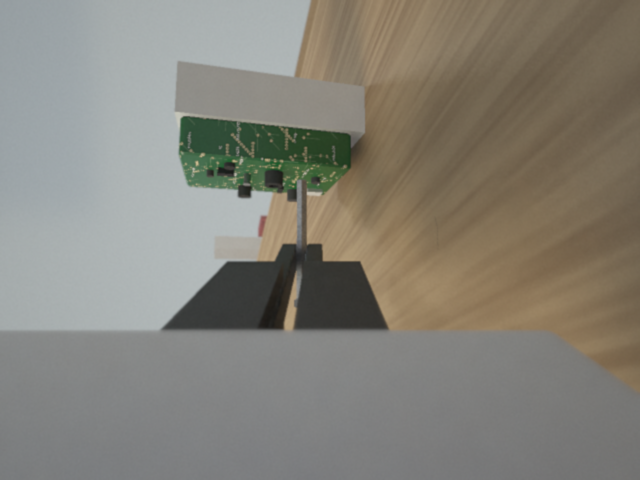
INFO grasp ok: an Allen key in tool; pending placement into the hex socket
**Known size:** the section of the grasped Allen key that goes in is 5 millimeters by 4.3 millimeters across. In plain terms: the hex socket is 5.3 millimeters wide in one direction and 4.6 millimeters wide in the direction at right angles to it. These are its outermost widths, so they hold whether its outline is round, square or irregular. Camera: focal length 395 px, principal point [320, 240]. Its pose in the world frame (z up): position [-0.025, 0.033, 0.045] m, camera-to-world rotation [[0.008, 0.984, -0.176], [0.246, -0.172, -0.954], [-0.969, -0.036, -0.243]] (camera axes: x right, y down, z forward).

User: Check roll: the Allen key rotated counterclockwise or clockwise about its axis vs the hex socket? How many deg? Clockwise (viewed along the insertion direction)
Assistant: Hard to tell from this view: somewhere between 3° counterclockwise and 45° counterclockwise. A closer look or another angle would help.
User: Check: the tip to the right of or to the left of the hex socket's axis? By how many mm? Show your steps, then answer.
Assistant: Tip at [301, 180], hex socket at [273, 186]
Gap along the axis ≈ 2.1 mm
Pushed straight in, it lands at [301, 175]
Its miss has a component of 27.9 px right
Scale that way ≈ 2.15 px/mm
Offset = 27.9 / 2.15 = 13.0 mm
So: right, 13.0 mm
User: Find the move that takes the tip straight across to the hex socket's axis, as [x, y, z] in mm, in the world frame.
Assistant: [-0.6, -19.7, 9.9]
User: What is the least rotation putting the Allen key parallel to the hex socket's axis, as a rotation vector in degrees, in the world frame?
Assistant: [0, -1, 2]
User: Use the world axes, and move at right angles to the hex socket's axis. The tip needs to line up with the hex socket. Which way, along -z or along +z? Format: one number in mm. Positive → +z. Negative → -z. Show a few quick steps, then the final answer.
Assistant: Move right ≈ -13.0 mm, along [0.01, 0.16, -0.99]
Move to the far side ≈ 17.8 mm, along [-0.03, -0.99, -0.16]
z: -13.0 × -0.99 + 17.8 × -0.16 = 10.0 mm
So: 10.0
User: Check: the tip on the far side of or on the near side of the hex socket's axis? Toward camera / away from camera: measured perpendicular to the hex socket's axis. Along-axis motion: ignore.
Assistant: near side
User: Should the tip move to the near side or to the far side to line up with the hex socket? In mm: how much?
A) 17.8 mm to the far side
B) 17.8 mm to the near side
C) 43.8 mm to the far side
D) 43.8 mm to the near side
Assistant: A
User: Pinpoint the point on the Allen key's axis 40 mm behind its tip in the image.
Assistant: [301, 270]
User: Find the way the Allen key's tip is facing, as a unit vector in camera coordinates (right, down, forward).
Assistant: [0.00, -0.99, 0.10]
